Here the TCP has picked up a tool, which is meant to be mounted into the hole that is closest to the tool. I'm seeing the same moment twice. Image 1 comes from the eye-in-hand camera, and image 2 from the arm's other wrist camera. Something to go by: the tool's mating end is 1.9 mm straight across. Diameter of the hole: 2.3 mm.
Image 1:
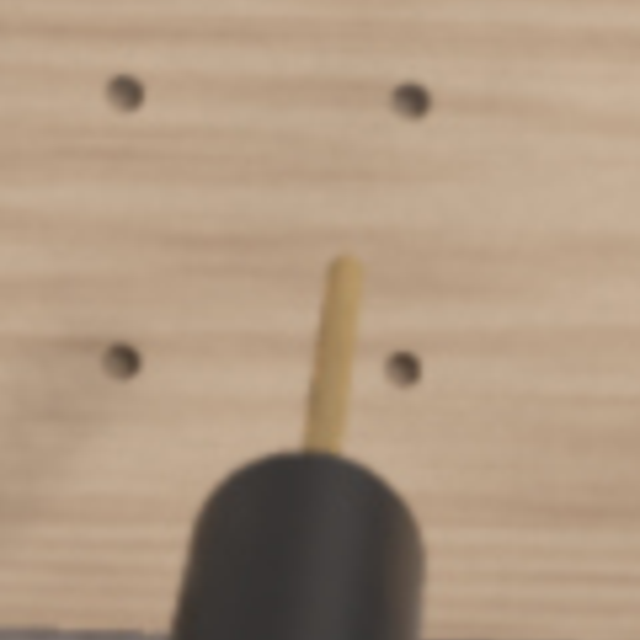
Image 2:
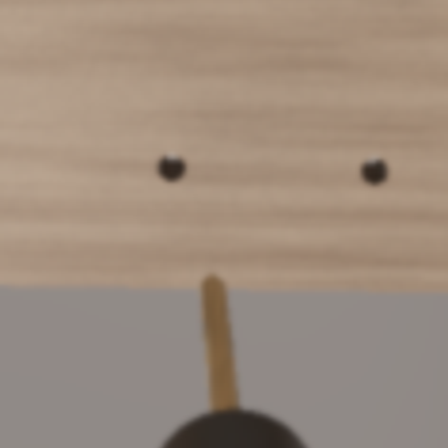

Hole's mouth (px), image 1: x=410, y=101
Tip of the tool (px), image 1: x=348, y=253
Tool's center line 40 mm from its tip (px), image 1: x=299, y=612
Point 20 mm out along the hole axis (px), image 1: x=421, y=225
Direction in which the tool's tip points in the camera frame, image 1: [0.10, -0.21, 0.97]
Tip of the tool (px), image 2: x=211, y=275
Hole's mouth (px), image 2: x=171, y=168
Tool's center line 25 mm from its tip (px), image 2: x=225, y=416
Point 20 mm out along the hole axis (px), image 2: x=160, y=251
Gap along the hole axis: 24.6 mm
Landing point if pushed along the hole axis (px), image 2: x=218, y=170
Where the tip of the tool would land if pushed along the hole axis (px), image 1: x=343, y=98

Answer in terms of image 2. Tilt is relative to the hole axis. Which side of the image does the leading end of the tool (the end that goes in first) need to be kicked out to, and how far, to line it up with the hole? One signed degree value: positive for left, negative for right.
-3°
